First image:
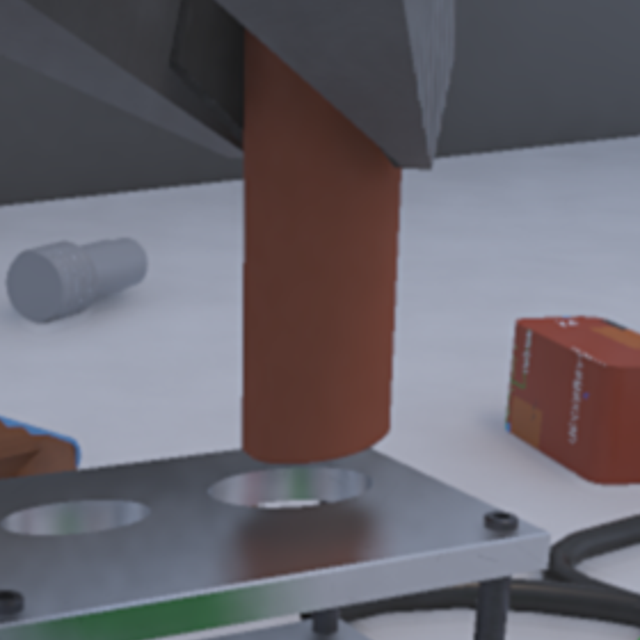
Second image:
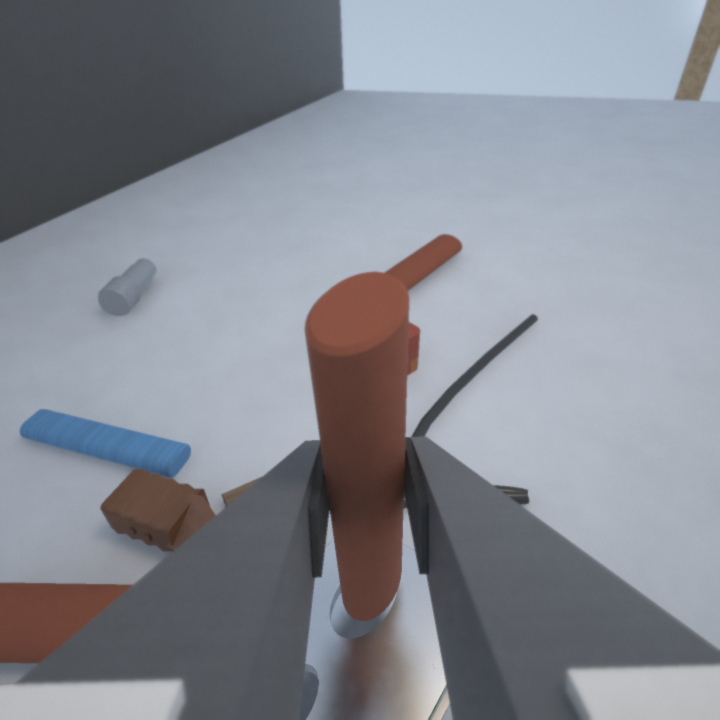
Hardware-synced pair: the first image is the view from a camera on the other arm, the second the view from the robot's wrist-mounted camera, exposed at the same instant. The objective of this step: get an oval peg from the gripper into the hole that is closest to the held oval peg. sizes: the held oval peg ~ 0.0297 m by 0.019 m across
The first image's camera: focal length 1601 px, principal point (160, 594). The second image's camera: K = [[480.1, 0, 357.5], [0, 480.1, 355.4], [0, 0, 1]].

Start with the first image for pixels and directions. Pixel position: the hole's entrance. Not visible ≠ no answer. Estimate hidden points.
(292, 486)

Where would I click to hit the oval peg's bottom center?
(316, 443)

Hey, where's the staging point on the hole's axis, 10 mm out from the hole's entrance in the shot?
(295, 428)

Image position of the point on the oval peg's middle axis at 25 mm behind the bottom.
(320, 293)

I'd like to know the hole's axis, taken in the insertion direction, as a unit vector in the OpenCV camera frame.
[-0.02, 0.93, 0.37]

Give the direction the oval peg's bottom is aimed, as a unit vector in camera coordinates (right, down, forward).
[0.01, 0.92, 0.39]

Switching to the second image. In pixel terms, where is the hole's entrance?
(364, 597)

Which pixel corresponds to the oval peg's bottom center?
(372, 578)

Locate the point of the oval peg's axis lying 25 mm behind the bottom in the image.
(370, 539)

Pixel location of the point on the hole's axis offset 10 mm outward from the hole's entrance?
(363, 582)

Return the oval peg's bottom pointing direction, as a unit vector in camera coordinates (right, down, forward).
[0.04, 0.78, 0.63]

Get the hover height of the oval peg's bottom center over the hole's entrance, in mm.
7.1

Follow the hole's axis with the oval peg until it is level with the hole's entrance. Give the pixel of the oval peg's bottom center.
(372, 588)

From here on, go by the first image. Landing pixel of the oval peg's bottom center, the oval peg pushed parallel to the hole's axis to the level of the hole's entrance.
(314, 484)

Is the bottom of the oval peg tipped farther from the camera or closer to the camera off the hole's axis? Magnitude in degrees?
1° farther

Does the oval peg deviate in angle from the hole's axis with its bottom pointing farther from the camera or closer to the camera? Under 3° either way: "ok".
ok

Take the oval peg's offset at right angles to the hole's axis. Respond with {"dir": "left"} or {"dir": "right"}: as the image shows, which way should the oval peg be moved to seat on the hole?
{"dir": "left"}

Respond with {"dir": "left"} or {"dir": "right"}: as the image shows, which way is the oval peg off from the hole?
{"dir": "right"}

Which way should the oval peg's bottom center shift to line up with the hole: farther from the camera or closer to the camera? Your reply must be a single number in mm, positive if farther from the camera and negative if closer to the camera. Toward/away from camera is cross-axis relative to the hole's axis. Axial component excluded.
-1.6

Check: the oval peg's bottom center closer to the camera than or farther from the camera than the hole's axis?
farther

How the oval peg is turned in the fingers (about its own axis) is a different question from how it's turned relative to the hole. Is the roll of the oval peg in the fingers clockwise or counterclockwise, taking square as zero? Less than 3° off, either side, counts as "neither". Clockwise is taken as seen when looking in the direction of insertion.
clockwise

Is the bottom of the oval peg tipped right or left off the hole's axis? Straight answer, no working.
right

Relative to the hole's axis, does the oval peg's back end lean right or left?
left

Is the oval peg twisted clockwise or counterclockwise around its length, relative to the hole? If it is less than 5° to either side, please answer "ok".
counterclockwise

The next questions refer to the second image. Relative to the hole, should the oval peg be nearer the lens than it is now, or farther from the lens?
Nearer

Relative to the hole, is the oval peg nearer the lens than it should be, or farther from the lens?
Farther
